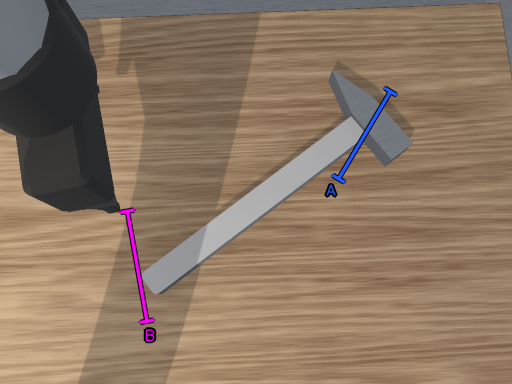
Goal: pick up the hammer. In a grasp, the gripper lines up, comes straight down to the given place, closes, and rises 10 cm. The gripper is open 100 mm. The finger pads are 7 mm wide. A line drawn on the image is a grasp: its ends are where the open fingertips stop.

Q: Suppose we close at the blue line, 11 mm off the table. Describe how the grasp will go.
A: It's held firmly, and lifts cleanly.
